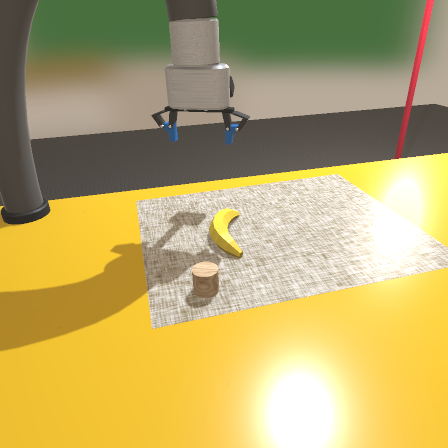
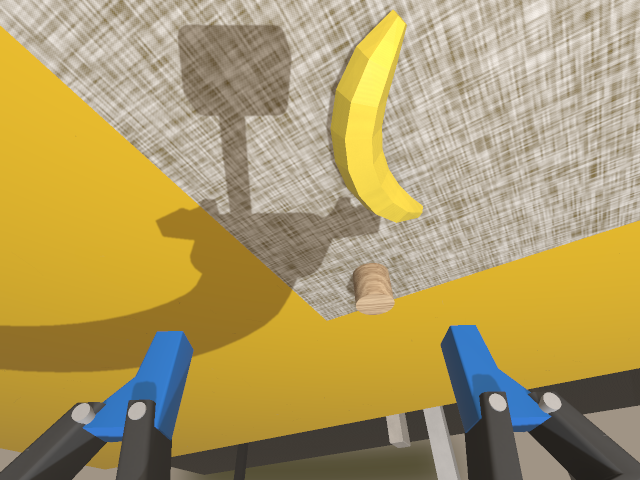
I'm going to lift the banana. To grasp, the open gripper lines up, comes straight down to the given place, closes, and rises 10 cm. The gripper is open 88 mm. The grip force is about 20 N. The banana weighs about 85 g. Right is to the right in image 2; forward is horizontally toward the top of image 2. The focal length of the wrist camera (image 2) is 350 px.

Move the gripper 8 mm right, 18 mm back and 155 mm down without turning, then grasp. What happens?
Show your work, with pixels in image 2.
Open fingertips: [260, 144] and [388, 142]
Their height above the table: 9 mm
Way in: clear.
The fingers overlap it by 20 mm from their tips.
Width at the pads: 33 mm
Once gripped, the pads press on it head-on.
Weight: about 85 g
Center of mass: [371, 151], 8 mm horizontally from the middle of where it's gripped
The pads can hold that.
Answer: It's held firmly, and lifts cleanly.

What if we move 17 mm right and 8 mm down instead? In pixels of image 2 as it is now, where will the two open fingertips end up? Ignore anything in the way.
[240, 320] and [484, 315]

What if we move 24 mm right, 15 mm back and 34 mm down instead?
[271, 285] and [469, 281]

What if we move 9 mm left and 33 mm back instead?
[189, 380] and [403, 375]

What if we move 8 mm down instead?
[194, 320] and [438, 315]
